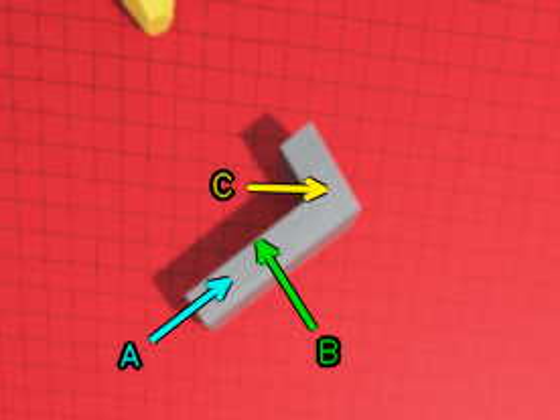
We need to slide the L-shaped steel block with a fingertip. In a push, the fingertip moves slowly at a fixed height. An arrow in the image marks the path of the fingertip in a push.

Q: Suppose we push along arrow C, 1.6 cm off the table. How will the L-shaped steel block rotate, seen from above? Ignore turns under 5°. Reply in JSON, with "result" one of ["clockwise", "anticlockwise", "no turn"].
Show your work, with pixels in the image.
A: The push goes from (250, 187) to (323, 189).
In the image, it goes mostly right.
The center of mass is at (279, 241).
The push's line passes above the center of mass.
Pushing right, above the center of mass, turns it clockwise.
Answer: {"result": "clockwise"}
